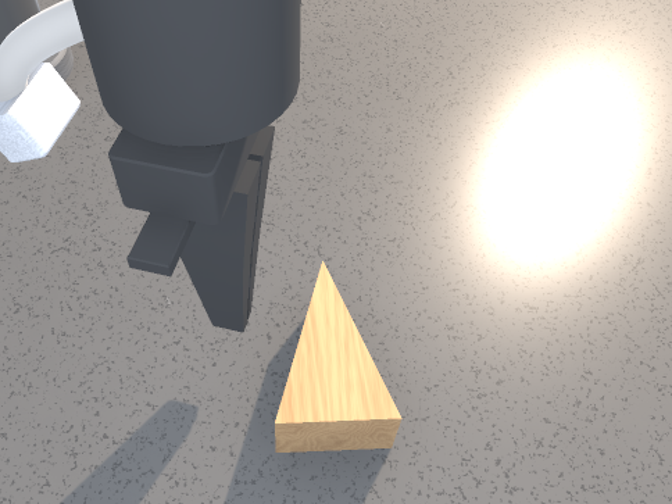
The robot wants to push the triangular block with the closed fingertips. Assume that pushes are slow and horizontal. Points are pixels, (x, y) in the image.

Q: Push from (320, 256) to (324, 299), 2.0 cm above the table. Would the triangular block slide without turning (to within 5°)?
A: Yes.
